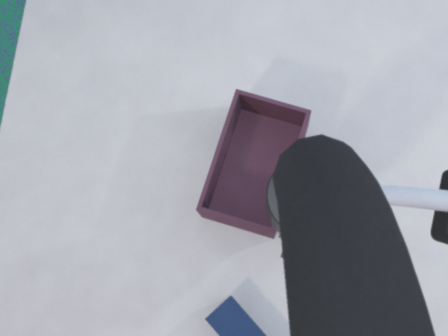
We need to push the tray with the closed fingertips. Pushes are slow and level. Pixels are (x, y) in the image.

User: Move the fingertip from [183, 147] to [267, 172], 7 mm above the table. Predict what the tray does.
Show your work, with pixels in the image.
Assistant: In the image, it goes mostly right.
The center of mass is at [255, 166].
The push's line passes through the center of mass.
Pushing right, through the center of mass, slides it with almost no turn.
Answer: It slides along with almost no turn.
